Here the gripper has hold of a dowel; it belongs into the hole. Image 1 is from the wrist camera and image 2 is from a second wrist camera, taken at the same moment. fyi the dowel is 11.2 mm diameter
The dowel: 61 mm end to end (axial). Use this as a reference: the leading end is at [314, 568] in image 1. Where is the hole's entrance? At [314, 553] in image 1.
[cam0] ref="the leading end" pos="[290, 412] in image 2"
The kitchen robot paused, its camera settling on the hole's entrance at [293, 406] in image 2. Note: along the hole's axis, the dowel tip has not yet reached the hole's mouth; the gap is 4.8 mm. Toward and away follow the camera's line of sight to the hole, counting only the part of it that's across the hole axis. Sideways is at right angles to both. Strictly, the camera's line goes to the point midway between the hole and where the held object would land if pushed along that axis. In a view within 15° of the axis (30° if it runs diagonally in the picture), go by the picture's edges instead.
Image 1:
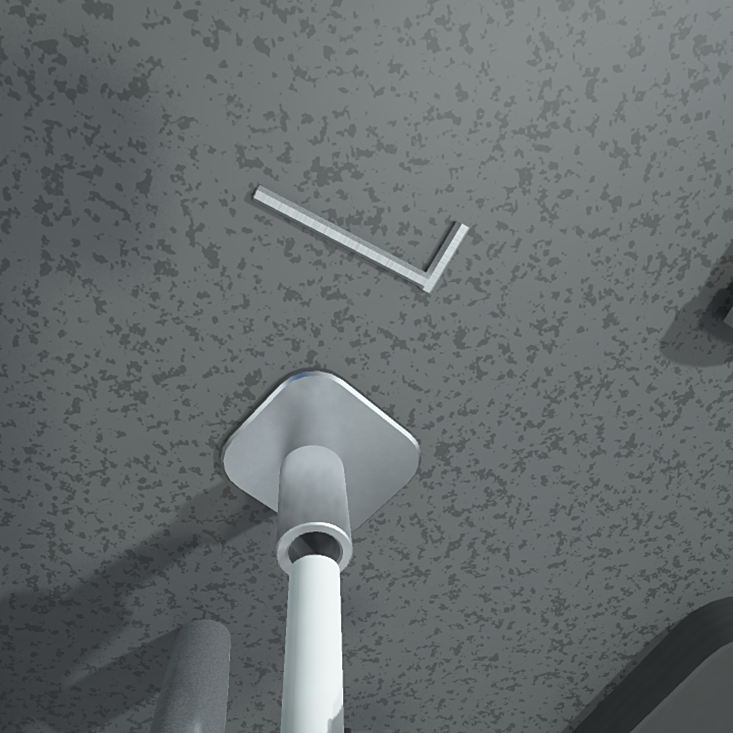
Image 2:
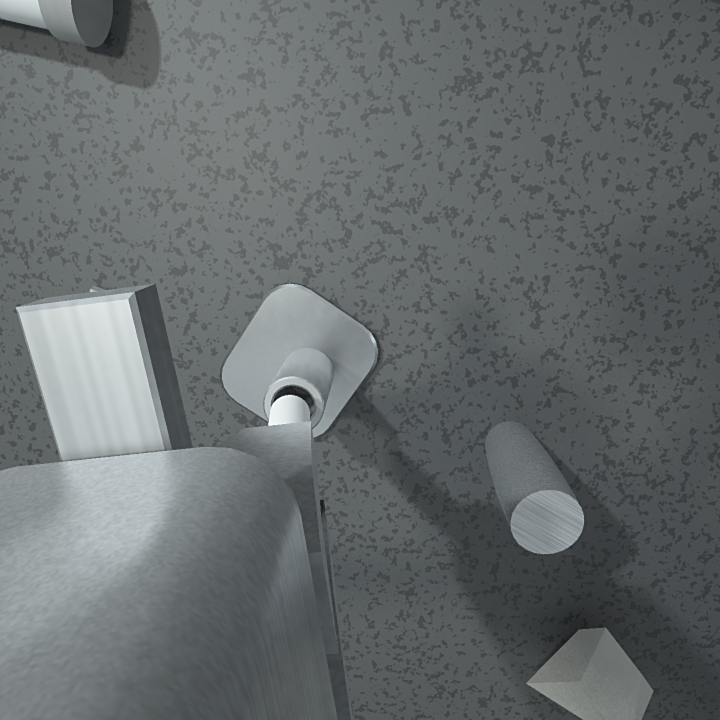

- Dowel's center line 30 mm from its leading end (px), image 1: [312, 703]
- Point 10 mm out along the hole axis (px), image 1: [315, 586]
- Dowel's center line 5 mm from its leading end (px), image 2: [289, 419]
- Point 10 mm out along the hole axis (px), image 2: [287, 419]
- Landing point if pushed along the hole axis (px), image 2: [292, 406]
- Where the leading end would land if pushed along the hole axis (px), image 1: [314, 553]
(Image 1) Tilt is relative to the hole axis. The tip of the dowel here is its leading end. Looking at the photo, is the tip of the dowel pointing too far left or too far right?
It's pointing too far right.
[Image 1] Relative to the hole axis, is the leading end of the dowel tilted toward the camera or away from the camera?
Toward
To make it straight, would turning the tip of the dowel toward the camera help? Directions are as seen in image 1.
No
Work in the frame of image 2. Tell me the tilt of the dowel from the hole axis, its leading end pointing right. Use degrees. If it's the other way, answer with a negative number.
-8
